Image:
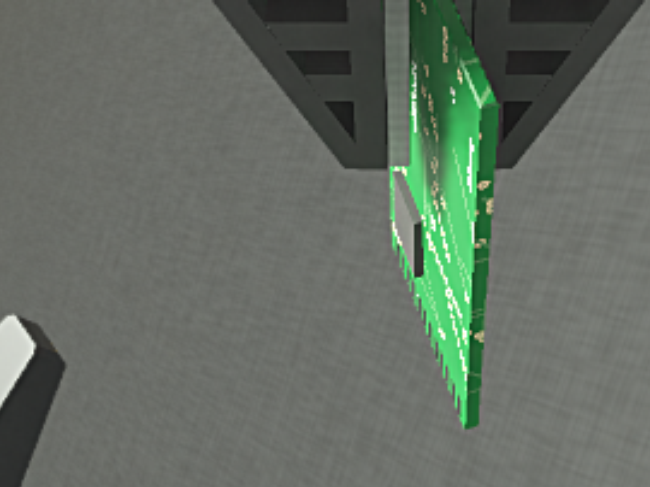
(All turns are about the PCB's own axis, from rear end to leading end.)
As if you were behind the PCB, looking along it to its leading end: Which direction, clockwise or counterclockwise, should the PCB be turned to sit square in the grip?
Clockwise

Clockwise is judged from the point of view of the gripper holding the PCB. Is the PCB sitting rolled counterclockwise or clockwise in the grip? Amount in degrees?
19° counterclockwise
